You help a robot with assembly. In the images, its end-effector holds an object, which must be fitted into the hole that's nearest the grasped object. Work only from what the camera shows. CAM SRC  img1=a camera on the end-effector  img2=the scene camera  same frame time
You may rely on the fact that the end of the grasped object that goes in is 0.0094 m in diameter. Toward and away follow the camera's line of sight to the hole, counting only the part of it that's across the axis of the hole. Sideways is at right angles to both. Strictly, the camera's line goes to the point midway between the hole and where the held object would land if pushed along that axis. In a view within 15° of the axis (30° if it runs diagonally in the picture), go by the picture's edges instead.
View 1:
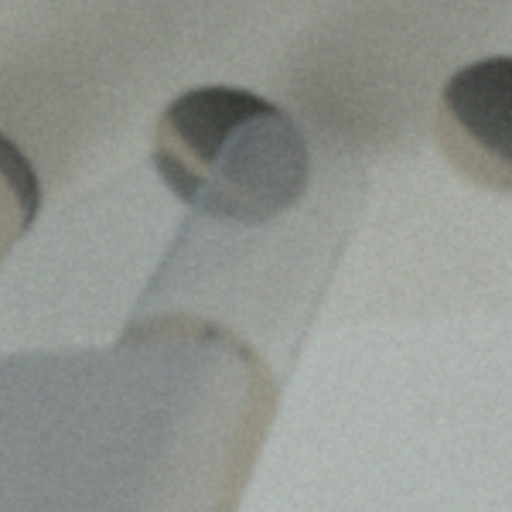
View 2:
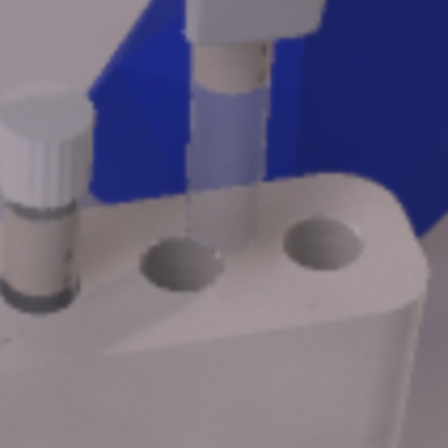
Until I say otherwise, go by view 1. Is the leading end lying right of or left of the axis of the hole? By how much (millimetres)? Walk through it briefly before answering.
Leading end at (296, 171), hole at (232, 156)
Gap along the axis ≈ 3.5 mm
Pushed straight in, it lands at (307, 142)
Its miss has a component of 65.1 px right
Scale that way ≈ 15.91 px/mm
Offset = 65.1 / 15.91 = 4.1 mm
Answer: 4.1 mm right

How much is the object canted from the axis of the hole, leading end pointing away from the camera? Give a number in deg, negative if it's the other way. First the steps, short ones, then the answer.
Leading end at (296, 171)
10 mm back along its center line: (258, 251)
If it were straight, that would be at (263, 262)
The difference has a component of 8.0 px toward the camera
At about 13.02 px/mm, that's 8.0 / 13.02 = 0.6 mm
Its back end leans asin(0.6 / 10) = 3° that way, so its leading end points away from the camera
Answer: +3

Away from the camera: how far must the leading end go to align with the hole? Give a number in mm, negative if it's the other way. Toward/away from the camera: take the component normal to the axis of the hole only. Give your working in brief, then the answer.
View 1: leading end at (296, 171), hole at (232, 156)
View 2: leading end at (221, 234), hole at (181, 263)
Let g be the gap along the axis, d the offset away from view 1's camera, and s the offset to the right in view 1
s ≈ 4.1 mm
In view 1 it looks -0.7 mm out along the axis: 0.59 g + 0.81 d - 0.02 s = -0.7
In view 2 it looks 4.0 mm out along the axis: 0.74 g - 0.65 d - 0.17 s = 4.0
Solving: g = 3.5 mm, d = -3.3 mm
Answer: +3.3

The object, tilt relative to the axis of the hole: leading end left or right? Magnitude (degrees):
3° right

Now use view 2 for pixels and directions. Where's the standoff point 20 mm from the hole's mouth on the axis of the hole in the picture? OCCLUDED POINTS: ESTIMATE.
(192, 141)

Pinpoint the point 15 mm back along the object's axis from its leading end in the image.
(227, 136)

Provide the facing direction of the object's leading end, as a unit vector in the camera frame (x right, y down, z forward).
[0.05, 0.68, 0.73]

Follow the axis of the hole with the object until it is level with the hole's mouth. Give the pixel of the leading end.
(219, 255)

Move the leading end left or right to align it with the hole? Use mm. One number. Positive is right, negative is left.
-4.8
